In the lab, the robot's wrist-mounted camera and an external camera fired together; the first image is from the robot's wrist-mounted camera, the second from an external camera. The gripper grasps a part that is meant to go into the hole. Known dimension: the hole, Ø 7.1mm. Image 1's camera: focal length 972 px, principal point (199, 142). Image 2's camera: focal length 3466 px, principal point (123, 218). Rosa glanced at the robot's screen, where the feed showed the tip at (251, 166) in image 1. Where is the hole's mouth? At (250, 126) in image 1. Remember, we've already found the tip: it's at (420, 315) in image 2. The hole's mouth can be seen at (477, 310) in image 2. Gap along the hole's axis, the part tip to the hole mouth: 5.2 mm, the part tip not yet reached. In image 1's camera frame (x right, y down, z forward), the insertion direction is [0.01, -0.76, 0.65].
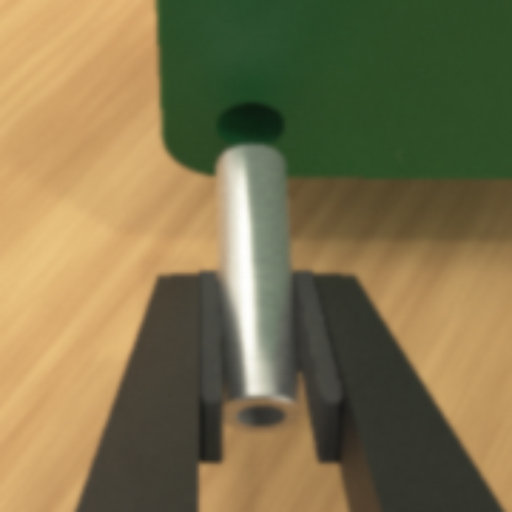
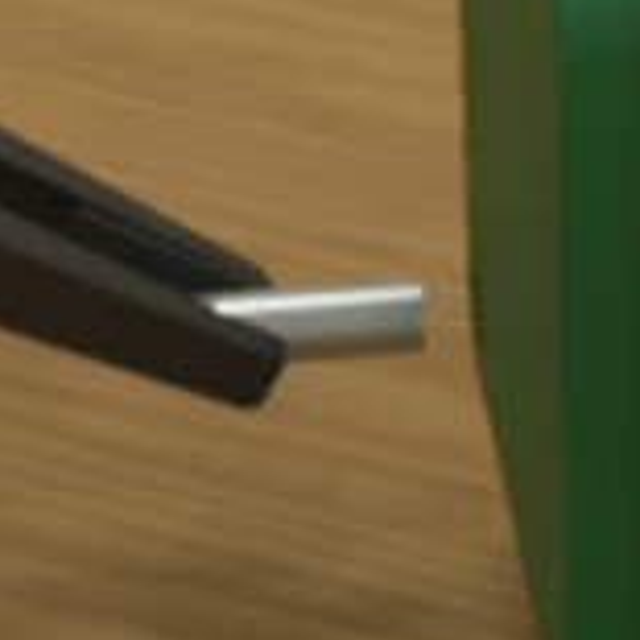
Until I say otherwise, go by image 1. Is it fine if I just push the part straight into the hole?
Yes. It's lined up and straight, so guide it straight in.
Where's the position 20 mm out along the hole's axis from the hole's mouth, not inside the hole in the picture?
(255, 294)
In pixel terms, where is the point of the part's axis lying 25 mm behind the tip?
(260, 402)
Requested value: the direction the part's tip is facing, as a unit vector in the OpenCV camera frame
[0.00, -0.76, 0.65]
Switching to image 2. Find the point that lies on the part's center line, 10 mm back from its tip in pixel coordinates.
(310, 324)
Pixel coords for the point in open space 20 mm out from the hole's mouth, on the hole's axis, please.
(257, 327)
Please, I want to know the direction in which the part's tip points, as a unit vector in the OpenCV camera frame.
[1.00, -0.08, 0.00]
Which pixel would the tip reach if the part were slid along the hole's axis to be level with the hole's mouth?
(477, 311)
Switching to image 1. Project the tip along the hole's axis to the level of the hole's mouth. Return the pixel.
(249, 126)
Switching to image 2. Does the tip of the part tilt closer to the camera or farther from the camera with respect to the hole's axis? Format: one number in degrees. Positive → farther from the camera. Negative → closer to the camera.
0
